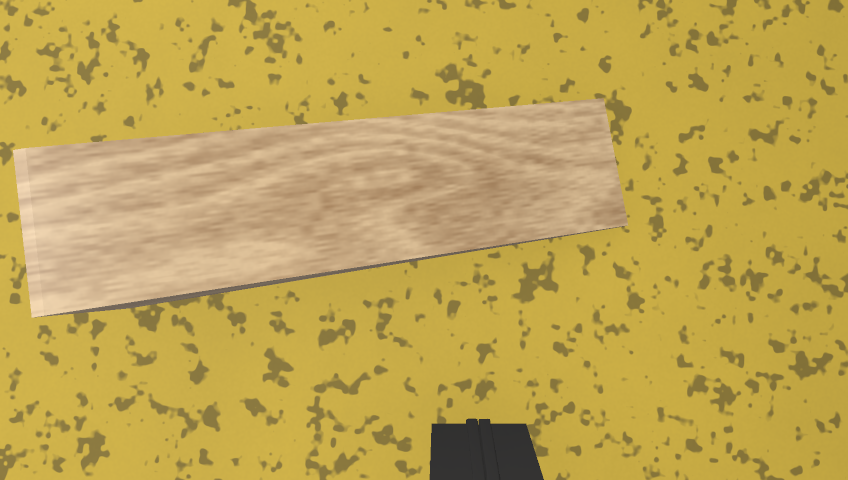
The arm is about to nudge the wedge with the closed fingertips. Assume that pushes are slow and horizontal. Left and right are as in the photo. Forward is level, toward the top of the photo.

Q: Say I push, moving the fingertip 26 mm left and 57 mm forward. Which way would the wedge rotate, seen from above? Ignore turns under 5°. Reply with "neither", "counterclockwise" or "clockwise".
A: counterclockwise
